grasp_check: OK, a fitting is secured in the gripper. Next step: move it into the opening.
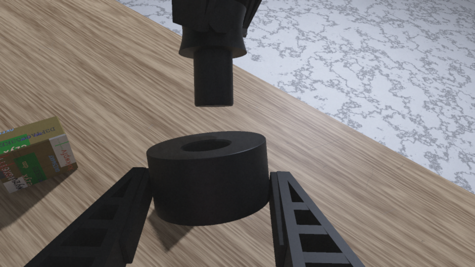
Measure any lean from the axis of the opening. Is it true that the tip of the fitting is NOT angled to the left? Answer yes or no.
no

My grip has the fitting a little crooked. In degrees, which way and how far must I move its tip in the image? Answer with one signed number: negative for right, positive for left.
-5°

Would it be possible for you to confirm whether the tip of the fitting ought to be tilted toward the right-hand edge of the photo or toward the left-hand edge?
It ought to be tilted toward the right-hand edge.

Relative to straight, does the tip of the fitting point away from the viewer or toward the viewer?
toward

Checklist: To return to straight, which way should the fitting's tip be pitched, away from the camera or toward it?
The tip should be pitched 8° away from the camera.

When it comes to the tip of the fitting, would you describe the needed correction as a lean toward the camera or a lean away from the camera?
Away

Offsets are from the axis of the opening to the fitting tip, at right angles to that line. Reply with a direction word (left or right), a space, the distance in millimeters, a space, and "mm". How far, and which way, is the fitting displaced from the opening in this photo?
right 4 mm

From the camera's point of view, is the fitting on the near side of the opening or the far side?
The far side.

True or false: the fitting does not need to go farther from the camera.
True

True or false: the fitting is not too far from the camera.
False
